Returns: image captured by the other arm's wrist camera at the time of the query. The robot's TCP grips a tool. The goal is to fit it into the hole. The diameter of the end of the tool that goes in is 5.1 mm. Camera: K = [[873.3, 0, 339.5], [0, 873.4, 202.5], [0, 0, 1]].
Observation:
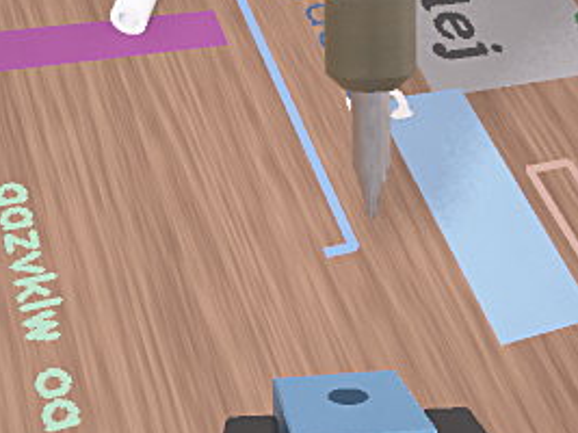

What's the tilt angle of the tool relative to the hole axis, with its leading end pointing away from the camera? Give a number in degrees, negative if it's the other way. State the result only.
7.0
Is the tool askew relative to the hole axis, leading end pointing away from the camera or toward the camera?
away
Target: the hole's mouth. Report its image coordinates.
(348, 396)
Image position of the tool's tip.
(371, 217)
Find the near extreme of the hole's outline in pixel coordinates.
(347, 404)
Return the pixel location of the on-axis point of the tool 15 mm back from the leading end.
(371, 106)
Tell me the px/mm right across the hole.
7.2
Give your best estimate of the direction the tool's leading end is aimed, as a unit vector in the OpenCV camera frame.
[0.02, 0.95, 0.30]
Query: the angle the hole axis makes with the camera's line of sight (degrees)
67.0°
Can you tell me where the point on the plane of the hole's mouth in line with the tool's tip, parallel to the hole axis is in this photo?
(369, 396)
